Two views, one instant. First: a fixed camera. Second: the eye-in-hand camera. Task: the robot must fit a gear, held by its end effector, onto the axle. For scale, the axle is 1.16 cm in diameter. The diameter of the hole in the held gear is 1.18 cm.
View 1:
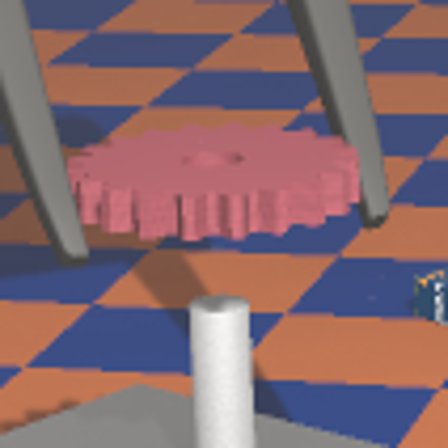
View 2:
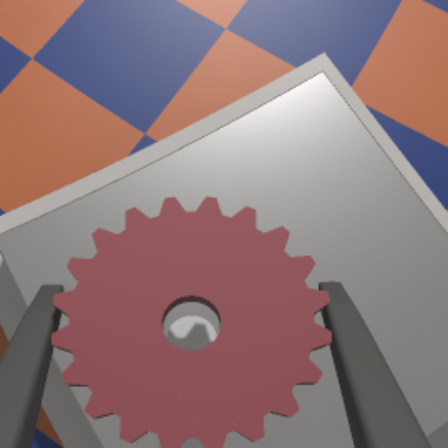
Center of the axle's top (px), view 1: (218, 303)
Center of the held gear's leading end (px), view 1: (213, 200)
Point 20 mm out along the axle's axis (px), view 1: (214, 203)
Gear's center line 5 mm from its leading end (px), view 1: (212, 175)
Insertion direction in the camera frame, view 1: [0.05, 0.98, 0.18]
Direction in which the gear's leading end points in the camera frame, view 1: [0.05, 0.98, 0.18]
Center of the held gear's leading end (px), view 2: (191, 327)
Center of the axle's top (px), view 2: (191, 338)
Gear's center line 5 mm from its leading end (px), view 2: (191, 324)
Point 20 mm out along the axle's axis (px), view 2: (191, 327)
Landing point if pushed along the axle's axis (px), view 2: (191, 338)
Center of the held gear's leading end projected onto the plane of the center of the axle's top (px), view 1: (218, 303)

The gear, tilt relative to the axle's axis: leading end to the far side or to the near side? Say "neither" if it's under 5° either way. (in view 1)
neither
